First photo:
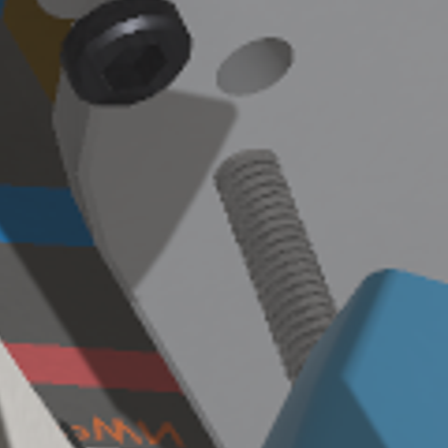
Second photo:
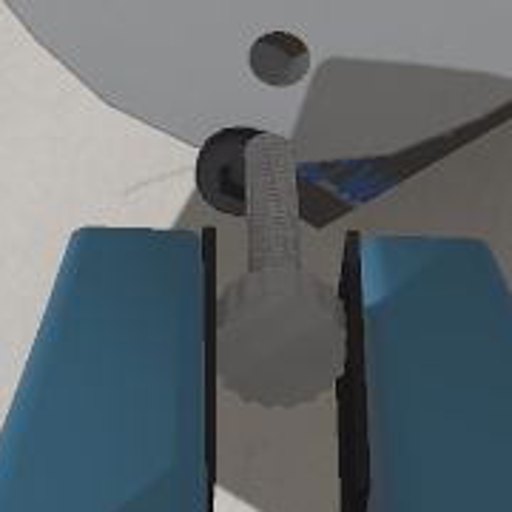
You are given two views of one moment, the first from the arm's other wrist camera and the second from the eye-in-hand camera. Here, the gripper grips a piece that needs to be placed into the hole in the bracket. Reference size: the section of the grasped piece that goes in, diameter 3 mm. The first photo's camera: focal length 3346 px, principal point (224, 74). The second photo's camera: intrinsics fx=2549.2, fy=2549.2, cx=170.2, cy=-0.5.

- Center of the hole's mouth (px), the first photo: (254, 67)
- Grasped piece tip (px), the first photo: (244, 167)
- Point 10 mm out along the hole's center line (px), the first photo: (342, 235)
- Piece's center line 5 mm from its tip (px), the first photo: (281, 262)
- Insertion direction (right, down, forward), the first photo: [-0.37, -0.72, 0.59]
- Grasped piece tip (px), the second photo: (269, 153)
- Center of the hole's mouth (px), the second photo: (279, 59)
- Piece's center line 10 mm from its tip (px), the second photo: (274, 247)
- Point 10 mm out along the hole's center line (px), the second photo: (266, 139)
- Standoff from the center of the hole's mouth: 5.9 mm
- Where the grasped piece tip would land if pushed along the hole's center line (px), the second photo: (276, 105)
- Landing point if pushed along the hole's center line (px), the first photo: (194, 68)
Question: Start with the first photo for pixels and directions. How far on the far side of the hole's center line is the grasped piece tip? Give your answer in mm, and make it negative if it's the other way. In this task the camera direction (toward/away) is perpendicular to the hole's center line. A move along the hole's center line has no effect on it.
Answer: -2.0
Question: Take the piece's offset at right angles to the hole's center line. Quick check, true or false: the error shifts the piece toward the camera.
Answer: True
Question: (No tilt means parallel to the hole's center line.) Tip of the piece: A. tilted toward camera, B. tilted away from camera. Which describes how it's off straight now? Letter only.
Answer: A
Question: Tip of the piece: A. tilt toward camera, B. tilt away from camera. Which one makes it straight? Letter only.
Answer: B
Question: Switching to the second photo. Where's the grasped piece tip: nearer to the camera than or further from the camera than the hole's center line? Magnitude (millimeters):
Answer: Further, 3.1 mm
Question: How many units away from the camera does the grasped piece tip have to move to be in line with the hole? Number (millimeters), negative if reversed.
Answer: -3.1
